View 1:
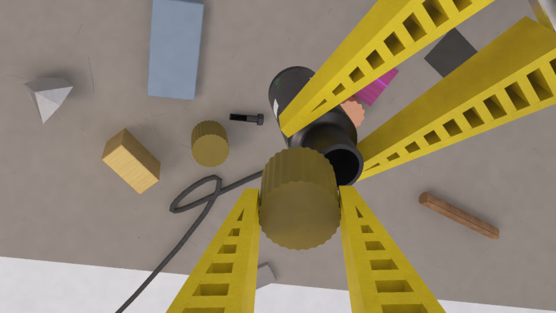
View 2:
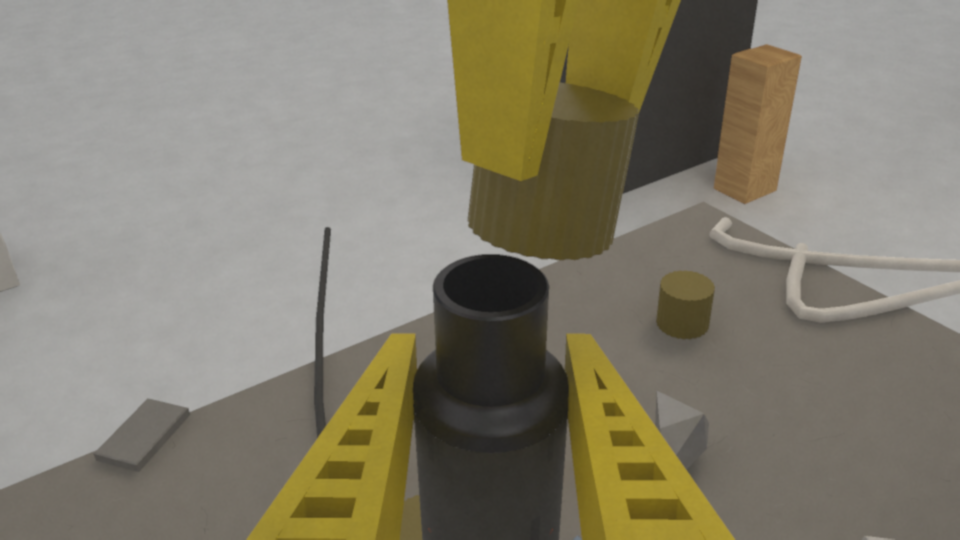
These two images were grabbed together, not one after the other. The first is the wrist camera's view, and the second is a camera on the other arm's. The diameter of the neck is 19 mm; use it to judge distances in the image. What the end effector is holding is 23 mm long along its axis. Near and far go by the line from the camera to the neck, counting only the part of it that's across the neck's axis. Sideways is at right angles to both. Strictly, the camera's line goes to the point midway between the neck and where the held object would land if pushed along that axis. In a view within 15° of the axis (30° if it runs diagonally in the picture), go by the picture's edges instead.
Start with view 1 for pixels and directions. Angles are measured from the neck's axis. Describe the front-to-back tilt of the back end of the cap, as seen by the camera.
Leaning toward the camera

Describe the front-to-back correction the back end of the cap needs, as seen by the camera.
Leaning away from the camera

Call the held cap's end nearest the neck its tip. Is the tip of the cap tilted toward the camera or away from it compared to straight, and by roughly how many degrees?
Away from the camera, 5°

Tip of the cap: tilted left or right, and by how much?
Right by 9°

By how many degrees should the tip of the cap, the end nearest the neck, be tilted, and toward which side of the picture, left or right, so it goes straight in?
9° to the left

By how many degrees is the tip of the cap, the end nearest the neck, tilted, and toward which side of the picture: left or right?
9° to the right

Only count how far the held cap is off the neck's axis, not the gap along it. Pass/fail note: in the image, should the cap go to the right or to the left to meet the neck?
To the right

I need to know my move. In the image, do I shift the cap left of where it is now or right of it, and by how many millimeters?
Right of it, 14 mm

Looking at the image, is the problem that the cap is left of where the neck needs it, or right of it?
It's left of it.
